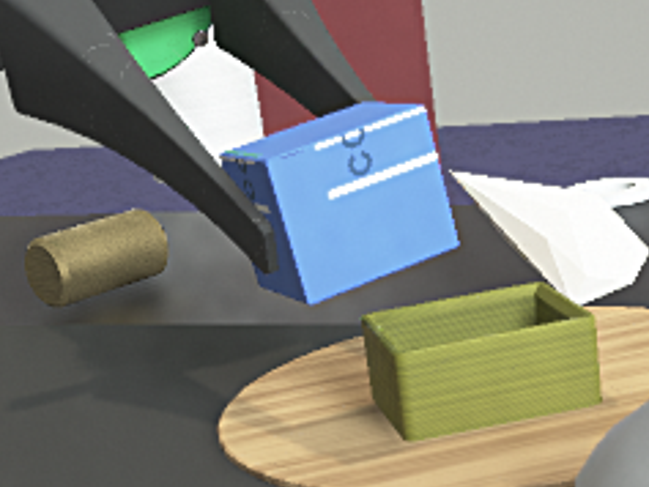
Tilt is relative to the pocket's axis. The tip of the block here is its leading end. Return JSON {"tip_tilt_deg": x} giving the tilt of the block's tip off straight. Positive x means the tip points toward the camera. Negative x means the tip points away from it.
{"tip_tilt_deg": -2}
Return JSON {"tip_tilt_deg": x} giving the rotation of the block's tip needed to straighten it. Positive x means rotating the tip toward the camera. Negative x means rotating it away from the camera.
{"tip_tilt_deg": 2}
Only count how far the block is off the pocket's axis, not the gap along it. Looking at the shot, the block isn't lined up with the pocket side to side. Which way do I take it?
Right
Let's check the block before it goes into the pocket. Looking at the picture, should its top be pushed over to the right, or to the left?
Right
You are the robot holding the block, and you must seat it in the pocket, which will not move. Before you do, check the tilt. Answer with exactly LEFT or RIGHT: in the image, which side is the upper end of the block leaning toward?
LEFT
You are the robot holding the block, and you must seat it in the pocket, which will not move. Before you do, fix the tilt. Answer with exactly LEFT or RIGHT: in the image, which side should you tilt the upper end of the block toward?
RIGHT
